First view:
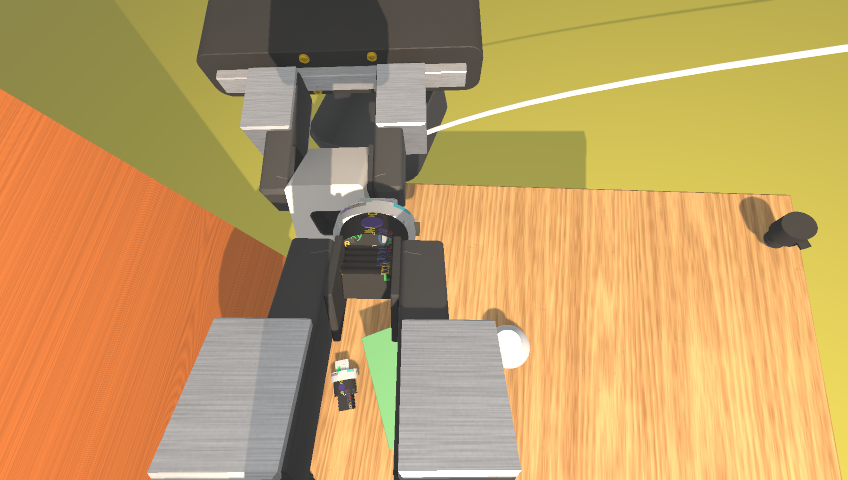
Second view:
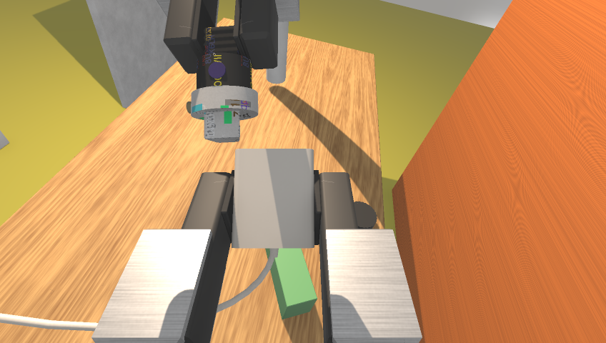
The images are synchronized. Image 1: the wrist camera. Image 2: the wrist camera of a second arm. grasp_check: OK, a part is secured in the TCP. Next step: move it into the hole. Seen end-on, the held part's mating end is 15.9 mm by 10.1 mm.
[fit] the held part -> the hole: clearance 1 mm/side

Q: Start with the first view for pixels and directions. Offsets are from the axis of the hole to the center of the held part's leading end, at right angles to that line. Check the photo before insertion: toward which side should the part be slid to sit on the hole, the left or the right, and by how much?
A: The left, 16.7 mm
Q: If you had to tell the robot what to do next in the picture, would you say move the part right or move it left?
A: I'd say move it left.
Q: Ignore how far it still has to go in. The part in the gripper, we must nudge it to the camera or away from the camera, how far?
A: Away from the camera, 17.6 mm.
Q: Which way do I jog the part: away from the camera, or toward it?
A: away
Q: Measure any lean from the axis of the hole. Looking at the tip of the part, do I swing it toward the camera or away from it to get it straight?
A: Toward
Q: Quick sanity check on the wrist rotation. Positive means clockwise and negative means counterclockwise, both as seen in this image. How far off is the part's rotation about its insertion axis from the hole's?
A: 4°
